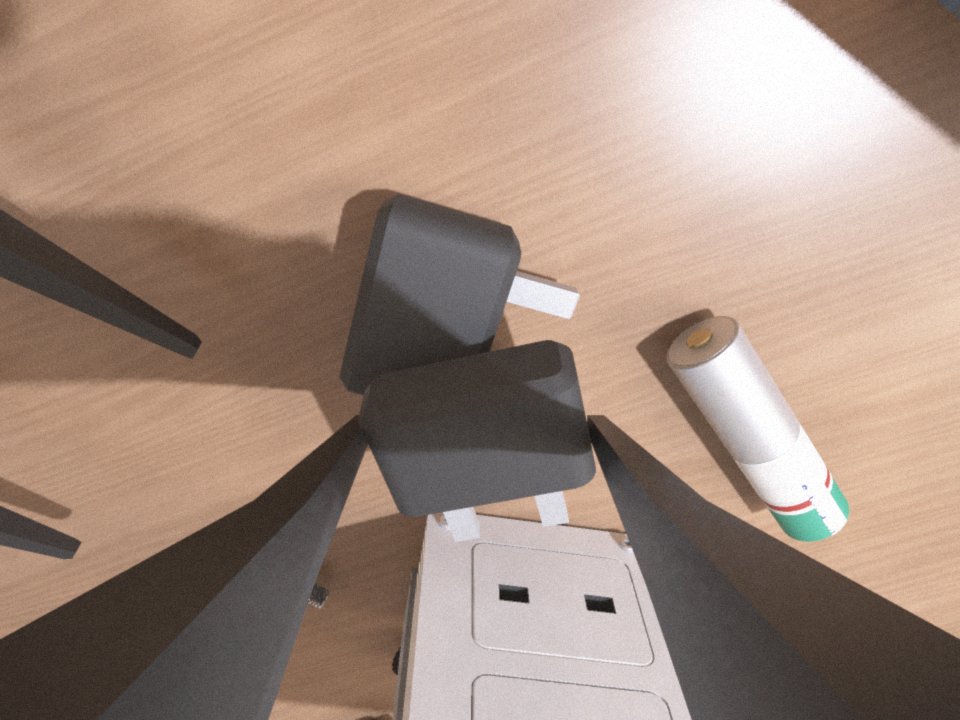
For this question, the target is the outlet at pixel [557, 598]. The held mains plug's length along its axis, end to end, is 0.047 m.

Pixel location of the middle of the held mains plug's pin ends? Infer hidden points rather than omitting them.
(511,527)

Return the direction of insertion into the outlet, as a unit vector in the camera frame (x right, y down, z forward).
[-0.17, 0.88, 0.44]

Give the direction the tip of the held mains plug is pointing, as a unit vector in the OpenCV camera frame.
[0.24, 0.80, 0.55]

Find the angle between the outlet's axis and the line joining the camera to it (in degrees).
46

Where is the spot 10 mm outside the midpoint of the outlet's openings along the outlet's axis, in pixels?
(566,569)

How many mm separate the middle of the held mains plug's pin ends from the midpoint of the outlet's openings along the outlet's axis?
16 mm

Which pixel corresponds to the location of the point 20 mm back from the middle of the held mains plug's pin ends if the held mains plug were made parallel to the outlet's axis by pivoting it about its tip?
(527,460)

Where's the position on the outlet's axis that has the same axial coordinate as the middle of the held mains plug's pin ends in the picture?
(571,551)

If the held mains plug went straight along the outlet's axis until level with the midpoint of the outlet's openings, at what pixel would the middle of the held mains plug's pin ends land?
(499,574)

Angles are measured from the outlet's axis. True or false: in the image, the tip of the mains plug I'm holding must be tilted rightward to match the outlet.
False

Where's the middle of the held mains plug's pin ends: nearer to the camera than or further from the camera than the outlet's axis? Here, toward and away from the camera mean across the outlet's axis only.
Further

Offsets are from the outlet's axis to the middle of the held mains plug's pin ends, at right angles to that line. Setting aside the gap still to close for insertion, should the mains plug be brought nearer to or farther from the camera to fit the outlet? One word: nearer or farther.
nearer

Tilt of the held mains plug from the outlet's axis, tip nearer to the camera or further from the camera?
Further

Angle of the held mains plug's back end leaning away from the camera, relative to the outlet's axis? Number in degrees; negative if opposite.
-14

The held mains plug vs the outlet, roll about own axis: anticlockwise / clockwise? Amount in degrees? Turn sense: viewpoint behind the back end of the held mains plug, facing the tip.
0°

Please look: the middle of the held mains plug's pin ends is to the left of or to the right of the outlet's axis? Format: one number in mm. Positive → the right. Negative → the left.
-15

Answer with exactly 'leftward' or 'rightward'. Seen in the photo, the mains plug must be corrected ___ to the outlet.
rightward

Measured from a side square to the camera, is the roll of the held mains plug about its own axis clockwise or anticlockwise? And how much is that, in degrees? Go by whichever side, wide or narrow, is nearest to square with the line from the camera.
11° clockwise
